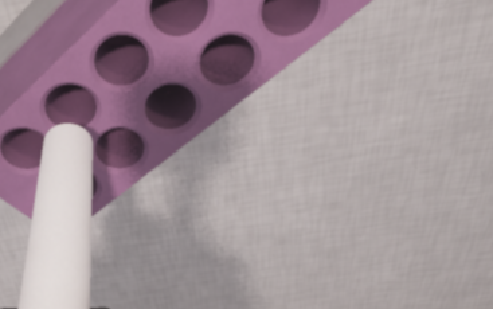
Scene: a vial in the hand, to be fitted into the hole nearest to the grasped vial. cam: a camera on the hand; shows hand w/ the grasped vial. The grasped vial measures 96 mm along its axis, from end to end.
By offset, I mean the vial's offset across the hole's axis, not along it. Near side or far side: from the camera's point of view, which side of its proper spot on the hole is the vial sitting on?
Near side
